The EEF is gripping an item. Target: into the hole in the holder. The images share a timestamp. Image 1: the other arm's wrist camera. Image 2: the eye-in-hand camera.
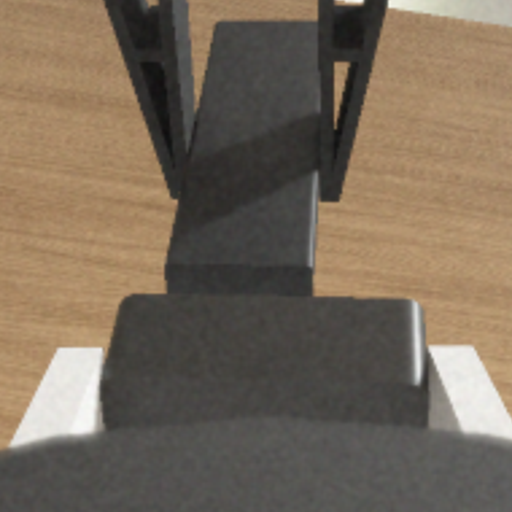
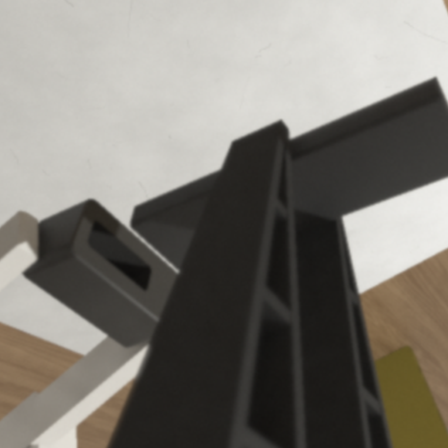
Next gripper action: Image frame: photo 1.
It's lined up and straight, so slide it straight in.

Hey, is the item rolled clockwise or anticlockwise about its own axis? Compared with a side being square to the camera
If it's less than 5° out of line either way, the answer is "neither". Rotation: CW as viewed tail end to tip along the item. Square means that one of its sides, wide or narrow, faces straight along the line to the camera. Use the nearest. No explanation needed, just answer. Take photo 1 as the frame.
Clockwise

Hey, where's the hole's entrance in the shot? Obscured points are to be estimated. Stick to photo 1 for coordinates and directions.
(231, 340)

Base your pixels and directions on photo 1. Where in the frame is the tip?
(238, 284)

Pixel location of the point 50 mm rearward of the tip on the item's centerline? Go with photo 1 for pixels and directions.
(262, 101)

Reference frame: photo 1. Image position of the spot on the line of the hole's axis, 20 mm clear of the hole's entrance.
(243, 249)

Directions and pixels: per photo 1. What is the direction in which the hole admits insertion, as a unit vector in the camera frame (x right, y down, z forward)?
[-0.07, 0.63, -0.77]

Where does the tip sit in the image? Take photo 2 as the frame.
(160, 241)

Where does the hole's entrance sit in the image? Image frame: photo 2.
(121, 256)

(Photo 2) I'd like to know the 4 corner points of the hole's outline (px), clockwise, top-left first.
(94, 218), (152, 268), (146, 293), (85, 243)

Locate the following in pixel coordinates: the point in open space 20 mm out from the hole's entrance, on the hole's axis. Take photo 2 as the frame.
(187, 230)

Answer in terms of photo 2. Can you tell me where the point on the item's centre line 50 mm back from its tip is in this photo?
(349, 165)

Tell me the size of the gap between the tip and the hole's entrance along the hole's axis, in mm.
12.0 mm

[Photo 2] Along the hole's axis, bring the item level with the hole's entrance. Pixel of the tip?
(121, 256)

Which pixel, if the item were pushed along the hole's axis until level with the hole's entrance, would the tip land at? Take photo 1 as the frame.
(231, 340)

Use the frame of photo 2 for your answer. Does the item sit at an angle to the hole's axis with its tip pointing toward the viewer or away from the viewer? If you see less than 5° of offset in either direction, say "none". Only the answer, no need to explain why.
none
